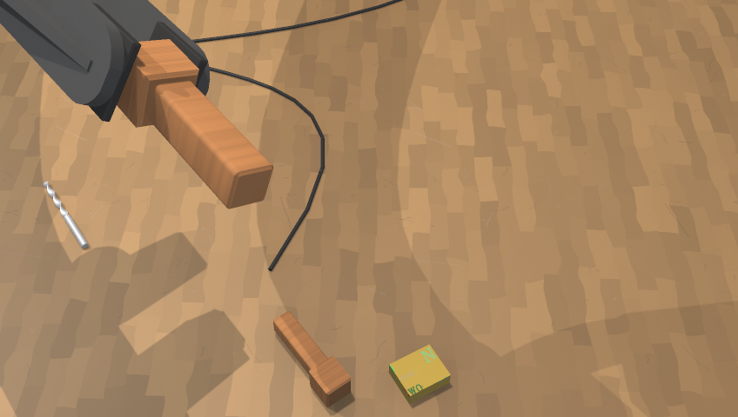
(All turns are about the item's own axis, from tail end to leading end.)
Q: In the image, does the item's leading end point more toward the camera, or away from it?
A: toward
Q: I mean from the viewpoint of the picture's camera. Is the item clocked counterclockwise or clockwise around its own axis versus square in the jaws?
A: counterclockwise
